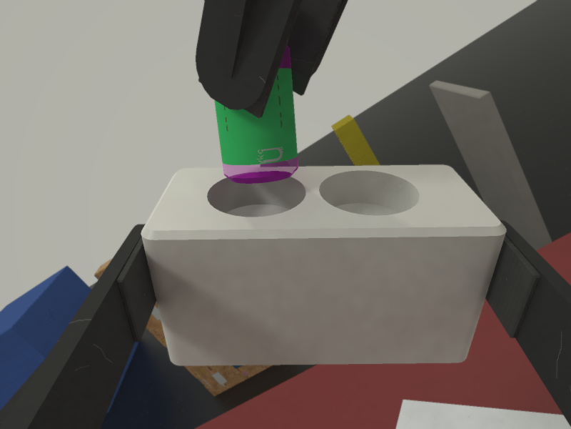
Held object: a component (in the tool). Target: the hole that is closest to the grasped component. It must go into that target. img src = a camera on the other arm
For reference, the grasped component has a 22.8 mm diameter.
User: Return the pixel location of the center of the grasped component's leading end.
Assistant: [261, 176]
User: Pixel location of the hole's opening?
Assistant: [256, 192]
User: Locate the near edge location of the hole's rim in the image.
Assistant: [257, 216]
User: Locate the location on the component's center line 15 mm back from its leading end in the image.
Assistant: [256, 127]
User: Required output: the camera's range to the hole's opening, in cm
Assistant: 12.0 cm
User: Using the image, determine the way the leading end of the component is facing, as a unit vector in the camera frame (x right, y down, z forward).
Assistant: [0.08, 0.96, 0.28]
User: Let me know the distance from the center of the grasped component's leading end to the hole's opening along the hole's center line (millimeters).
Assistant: 2 mm
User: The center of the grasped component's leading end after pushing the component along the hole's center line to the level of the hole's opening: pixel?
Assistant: [262, 184]
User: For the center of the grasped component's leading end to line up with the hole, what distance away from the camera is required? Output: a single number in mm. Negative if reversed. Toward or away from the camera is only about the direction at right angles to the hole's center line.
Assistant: -5
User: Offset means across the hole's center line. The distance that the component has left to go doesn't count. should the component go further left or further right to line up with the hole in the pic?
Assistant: further left
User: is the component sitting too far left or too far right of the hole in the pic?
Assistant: too far right
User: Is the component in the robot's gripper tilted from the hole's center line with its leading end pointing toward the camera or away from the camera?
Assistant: toward
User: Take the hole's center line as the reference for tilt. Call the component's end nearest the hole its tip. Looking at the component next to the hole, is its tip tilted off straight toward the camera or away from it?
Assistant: Its tip is tilted off toward the camera.
